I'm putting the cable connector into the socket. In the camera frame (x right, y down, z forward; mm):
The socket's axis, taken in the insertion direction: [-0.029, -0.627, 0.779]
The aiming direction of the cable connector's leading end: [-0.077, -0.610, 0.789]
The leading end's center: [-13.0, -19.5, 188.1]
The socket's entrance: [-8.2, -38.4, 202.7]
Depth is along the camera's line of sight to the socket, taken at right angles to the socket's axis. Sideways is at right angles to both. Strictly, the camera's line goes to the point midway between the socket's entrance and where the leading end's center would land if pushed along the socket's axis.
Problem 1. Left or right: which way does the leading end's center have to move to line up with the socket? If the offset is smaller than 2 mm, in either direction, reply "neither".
Right
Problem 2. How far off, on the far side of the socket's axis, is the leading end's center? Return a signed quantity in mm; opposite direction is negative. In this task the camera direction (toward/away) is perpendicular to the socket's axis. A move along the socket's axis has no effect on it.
5.9
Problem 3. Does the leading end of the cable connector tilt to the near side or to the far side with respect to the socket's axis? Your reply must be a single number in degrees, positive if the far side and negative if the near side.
1
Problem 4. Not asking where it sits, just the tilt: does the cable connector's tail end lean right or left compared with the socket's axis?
Right
